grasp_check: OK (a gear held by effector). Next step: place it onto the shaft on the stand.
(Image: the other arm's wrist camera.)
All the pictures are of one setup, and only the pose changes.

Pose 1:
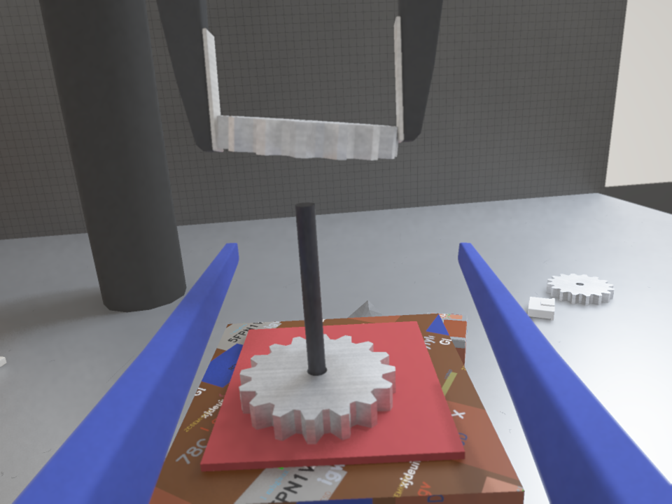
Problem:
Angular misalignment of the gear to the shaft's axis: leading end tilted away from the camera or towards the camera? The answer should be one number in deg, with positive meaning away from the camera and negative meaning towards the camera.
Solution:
-2

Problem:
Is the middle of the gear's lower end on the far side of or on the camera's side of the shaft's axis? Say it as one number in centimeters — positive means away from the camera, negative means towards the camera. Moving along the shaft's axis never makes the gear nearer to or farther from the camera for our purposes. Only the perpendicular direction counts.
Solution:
0.19

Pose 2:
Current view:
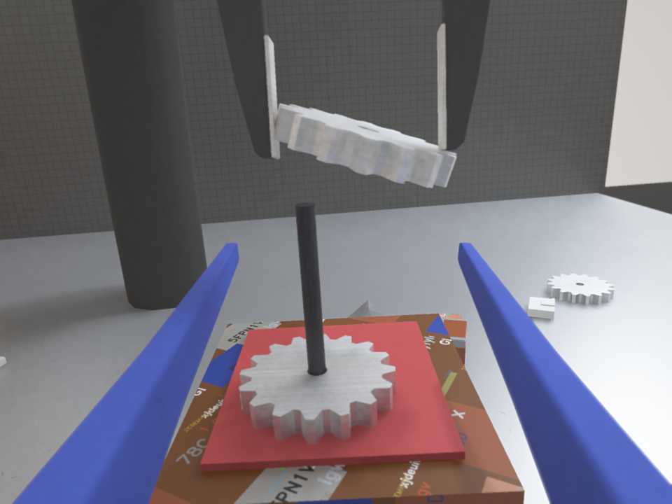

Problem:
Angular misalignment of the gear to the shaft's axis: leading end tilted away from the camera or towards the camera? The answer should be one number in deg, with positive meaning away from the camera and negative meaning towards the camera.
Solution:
2

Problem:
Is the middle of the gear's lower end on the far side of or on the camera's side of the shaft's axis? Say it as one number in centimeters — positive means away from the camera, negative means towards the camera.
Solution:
-0.03

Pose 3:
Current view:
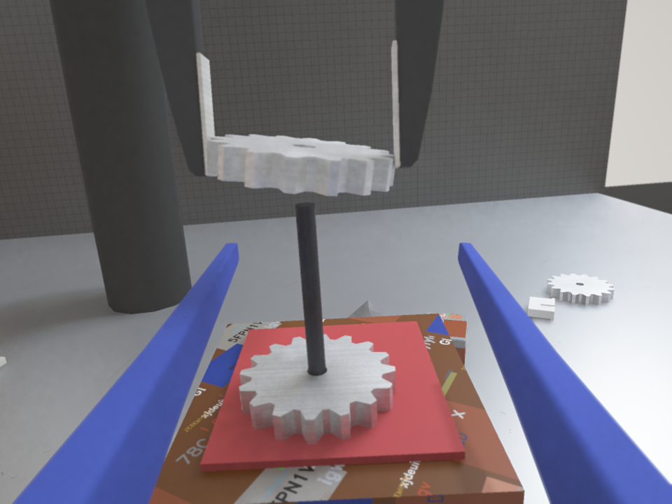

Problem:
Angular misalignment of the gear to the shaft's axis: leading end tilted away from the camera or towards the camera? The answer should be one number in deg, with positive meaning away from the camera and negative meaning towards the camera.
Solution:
1

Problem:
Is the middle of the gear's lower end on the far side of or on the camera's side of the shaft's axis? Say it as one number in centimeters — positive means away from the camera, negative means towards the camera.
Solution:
-0.36

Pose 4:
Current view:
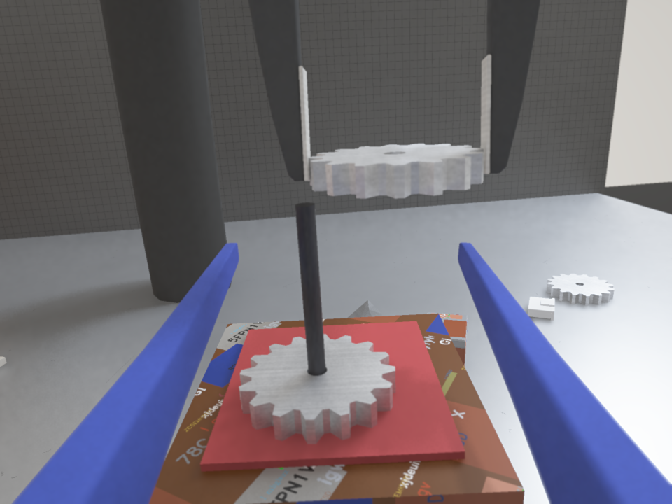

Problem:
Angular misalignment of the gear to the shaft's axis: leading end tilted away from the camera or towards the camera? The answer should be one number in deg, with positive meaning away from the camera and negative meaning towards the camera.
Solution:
0

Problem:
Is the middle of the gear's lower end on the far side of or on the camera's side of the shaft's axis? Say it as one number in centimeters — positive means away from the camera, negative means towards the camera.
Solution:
0.60
